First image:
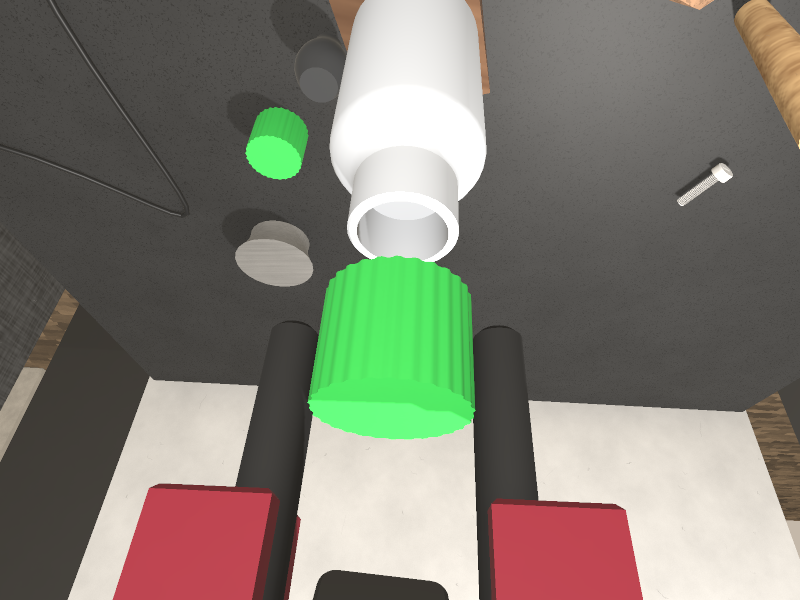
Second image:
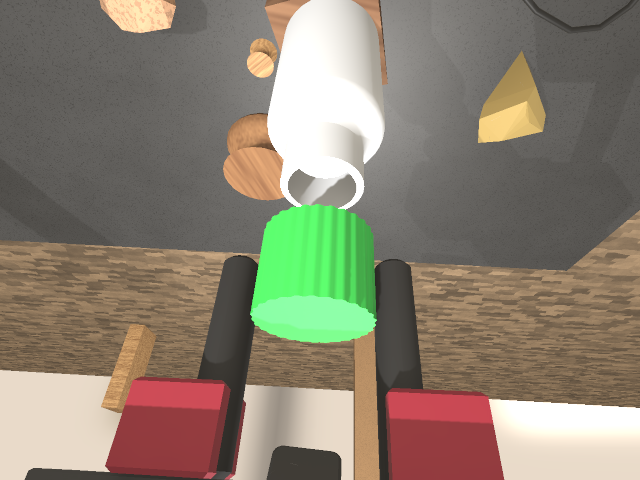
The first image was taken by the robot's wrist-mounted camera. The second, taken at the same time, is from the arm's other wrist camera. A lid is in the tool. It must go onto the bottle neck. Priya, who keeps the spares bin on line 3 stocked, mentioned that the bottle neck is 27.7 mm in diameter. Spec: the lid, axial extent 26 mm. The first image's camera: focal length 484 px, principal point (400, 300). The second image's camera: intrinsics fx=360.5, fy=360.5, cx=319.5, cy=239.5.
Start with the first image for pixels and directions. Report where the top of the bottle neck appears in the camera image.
(402, 234)

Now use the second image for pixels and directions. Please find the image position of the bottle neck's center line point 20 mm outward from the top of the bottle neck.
(318, 238)

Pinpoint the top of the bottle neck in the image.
(321, 188)

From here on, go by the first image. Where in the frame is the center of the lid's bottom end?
(398, 301)

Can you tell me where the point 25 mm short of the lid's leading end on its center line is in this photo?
(391, 407)

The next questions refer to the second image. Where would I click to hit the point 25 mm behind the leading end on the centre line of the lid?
(313, 318)

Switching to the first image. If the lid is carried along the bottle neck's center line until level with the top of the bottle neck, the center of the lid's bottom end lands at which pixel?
(402, 234)

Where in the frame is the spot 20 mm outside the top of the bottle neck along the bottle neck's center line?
(398, 302)

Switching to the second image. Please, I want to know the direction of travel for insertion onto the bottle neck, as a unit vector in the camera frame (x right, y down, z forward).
[0.05, -0.83, 0.56]

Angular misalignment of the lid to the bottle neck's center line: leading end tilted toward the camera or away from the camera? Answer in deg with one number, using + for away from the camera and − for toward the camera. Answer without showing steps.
0

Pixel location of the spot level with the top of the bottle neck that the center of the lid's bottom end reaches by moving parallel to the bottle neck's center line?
(321, 188)

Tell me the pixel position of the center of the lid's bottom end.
(318, 238)

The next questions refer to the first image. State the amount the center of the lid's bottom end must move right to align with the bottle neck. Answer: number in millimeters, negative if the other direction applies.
0

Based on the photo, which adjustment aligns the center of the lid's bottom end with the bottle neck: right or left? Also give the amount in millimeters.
0 mm
